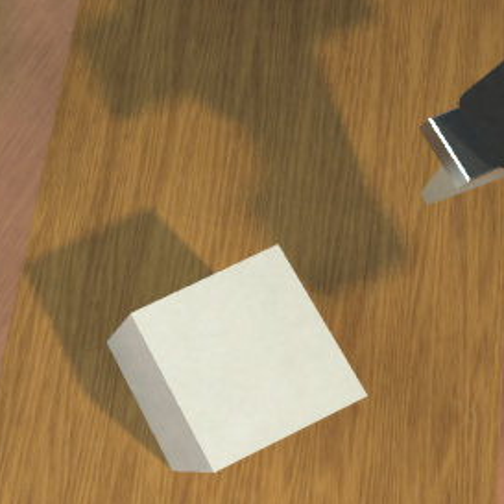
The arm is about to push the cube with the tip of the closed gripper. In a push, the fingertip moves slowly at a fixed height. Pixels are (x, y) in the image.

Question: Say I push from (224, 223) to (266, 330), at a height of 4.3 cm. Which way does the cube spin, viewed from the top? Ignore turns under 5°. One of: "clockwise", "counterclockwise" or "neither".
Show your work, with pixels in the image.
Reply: In the image, it goes mostly down.
The center of mass is at (221, 365). Projected to the push's height, it's at (230, 361).
The push's line passes right of the center of mass.
Pushing down, right of the center of mass, turns it clockwise.
Answer: clockwise
